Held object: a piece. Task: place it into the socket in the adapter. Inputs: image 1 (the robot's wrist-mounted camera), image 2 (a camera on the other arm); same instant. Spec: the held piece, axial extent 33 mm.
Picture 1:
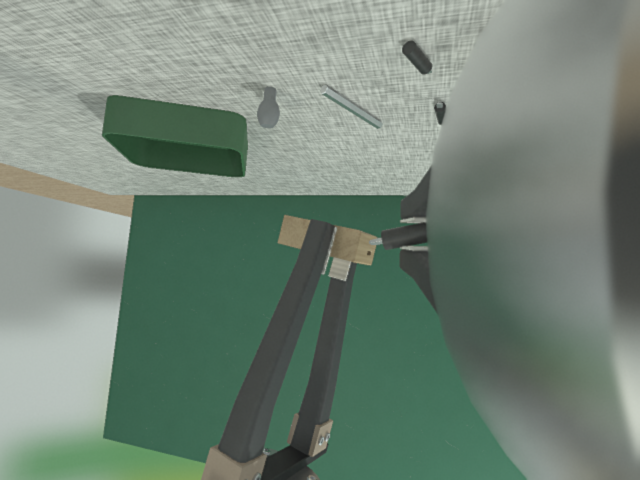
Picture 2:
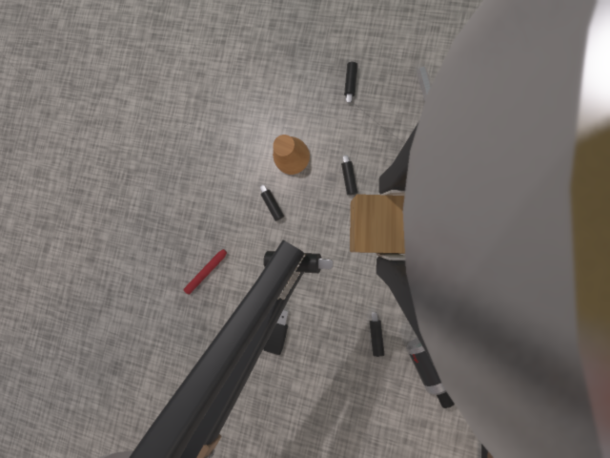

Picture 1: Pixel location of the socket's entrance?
x=369, y=253
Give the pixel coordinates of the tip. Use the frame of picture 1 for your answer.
x=370, y=243
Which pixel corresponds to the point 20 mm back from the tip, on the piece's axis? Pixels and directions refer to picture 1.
x=414, y=234
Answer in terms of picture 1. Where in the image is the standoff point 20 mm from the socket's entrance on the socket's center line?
x=406, y=261
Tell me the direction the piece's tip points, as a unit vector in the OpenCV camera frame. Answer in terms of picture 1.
[-0.89, 0.18, 0.42]
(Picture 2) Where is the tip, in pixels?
x=332, y=264
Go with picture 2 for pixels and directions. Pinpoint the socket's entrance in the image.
x=353, y=213
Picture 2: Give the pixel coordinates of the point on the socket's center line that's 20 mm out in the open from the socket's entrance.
x=308, y=212
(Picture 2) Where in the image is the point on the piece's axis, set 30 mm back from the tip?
x=273, y=260
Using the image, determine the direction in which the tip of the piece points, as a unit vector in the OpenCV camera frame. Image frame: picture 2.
[0.93, 0.03, -0.37]
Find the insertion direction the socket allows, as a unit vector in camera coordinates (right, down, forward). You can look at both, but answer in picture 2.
[1.00, 0.03, 0.02]
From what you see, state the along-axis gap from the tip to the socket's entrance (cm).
0.8 cm
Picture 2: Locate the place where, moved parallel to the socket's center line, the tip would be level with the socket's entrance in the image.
x=350, y=264
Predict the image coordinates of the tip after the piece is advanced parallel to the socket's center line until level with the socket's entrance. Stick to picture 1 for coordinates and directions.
x=354, y=239
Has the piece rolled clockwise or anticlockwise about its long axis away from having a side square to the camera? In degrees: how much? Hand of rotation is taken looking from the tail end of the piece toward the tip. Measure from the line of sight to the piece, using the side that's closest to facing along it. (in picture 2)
Hard to tell from this view: probably between 15° clockwise and 31° anticlockwise. I'd look again from closer, or from another side.
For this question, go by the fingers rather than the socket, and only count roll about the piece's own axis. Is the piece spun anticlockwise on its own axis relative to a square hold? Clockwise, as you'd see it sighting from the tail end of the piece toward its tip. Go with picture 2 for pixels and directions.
No
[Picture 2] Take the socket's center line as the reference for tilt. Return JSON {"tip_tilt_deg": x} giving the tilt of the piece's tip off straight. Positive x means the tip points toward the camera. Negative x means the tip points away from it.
{"tip_tilt_deg": 23}
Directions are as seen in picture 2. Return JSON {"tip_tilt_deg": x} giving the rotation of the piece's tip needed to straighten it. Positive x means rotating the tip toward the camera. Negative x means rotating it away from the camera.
{"tip_tilt_deg": -23}
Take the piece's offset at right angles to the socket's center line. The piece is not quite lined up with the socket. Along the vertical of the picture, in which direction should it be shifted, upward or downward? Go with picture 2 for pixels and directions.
Upward
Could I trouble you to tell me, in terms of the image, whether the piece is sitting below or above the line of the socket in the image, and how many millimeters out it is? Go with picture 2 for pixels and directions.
Below, 23 mm
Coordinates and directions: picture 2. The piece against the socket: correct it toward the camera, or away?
toward the camera
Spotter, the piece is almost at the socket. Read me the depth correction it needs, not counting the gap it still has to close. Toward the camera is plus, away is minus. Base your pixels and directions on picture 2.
+3 mm
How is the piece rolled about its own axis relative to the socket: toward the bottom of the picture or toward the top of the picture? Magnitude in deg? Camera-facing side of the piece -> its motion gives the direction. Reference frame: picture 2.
Down, 7°
